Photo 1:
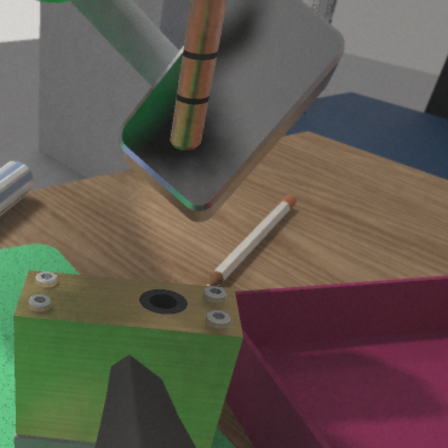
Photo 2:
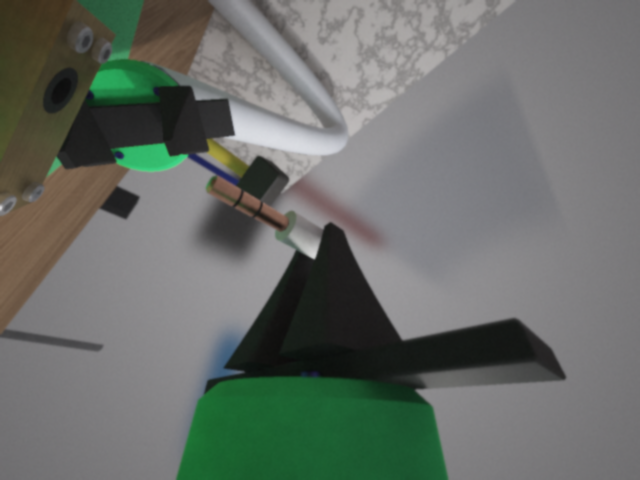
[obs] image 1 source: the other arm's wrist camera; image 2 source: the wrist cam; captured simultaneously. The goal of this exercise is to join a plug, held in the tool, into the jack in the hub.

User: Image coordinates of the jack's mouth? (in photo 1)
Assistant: (163, 301)
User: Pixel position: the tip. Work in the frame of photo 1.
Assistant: (184, 145)
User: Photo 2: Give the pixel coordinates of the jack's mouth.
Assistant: (61, 91)
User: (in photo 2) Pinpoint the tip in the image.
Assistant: (209, 182)
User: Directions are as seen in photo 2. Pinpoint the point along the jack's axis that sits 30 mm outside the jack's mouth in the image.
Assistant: (192, 167)
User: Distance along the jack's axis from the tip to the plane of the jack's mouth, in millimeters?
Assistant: 35.9 mm
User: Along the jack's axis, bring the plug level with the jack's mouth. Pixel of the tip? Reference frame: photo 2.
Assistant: (55, 94)
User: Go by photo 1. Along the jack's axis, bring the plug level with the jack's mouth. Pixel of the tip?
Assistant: (158, 298)
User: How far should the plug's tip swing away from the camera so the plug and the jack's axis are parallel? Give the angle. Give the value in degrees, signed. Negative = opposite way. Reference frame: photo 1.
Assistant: -4
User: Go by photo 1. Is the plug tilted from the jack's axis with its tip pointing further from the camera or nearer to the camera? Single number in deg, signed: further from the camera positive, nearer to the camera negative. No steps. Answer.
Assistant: 4
